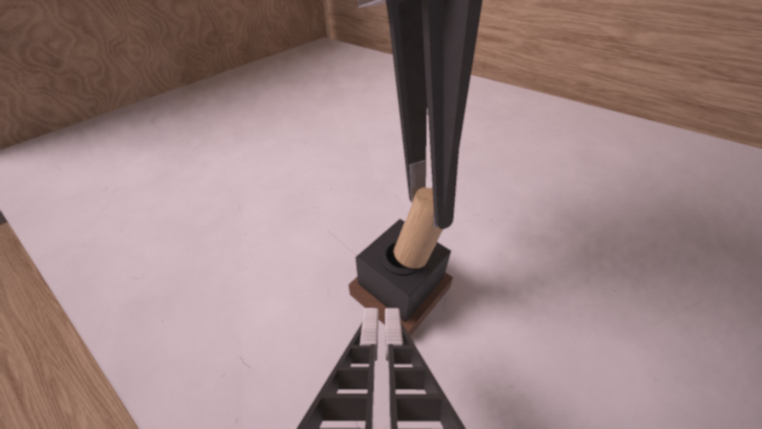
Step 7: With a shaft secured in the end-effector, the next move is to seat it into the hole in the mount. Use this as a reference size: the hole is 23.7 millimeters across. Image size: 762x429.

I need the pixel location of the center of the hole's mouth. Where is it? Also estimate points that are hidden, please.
(402,254)

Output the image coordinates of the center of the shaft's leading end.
(410,254)

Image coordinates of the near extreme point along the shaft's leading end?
(410,267)

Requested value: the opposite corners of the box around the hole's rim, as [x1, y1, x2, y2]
[385, 241, 419, 268]

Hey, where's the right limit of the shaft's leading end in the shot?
(427,258)

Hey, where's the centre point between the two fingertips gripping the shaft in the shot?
(429,214)

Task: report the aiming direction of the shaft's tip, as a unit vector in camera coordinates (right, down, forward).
[-0.23, 0.74, 0.64]

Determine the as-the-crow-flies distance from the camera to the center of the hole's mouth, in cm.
20.8 cm

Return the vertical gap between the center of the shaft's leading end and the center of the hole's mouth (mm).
5 mm

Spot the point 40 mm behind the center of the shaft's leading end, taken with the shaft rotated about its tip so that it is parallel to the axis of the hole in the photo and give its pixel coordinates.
(416,213)

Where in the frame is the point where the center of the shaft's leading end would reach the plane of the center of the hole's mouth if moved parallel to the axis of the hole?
(410,258)

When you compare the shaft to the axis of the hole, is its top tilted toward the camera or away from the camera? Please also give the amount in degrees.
Away, 7°

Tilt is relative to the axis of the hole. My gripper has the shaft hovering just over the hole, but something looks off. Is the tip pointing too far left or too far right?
Too far left.

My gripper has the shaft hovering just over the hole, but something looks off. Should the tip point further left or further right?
Further right.

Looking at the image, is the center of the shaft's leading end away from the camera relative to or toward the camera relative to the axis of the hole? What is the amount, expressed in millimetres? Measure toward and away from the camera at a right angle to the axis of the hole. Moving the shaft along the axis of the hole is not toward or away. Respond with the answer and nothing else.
Toward, 3 mm

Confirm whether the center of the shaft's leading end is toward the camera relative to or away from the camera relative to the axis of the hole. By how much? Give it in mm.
Toward, 3 mm
